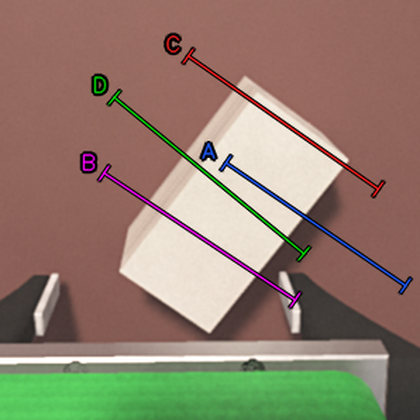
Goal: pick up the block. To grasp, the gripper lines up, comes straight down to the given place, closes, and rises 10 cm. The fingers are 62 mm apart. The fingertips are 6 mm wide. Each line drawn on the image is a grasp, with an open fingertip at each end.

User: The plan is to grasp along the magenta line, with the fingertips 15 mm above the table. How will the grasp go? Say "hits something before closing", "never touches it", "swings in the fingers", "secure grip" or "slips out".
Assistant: secure grip
